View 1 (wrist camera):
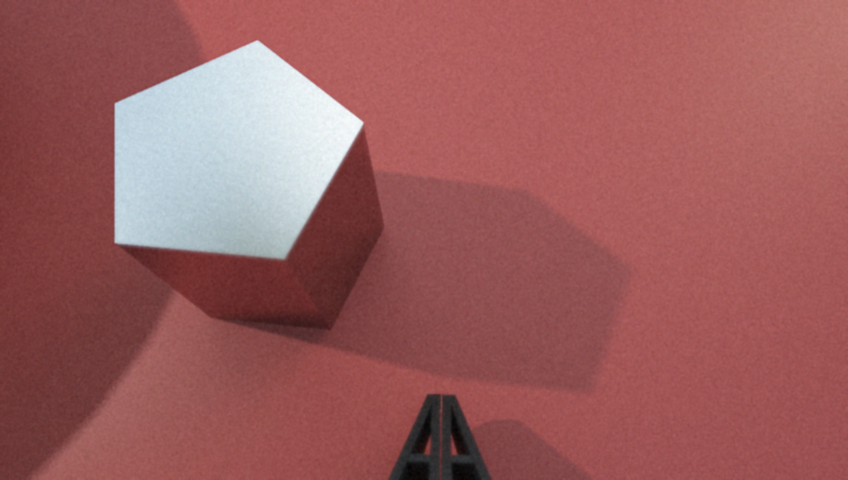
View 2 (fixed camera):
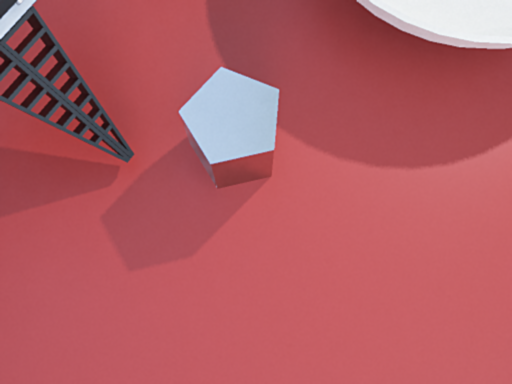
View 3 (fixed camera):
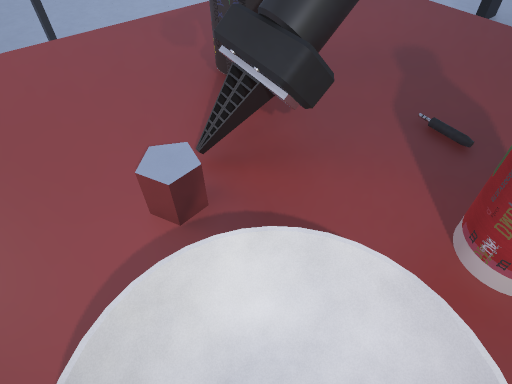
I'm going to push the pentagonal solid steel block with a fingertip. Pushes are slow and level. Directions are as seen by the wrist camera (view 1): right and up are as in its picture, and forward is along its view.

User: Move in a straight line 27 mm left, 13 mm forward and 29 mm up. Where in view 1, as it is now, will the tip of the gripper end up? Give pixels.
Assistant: [314, 255]

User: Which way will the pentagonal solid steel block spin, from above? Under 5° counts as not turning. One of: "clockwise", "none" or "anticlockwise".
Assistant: none
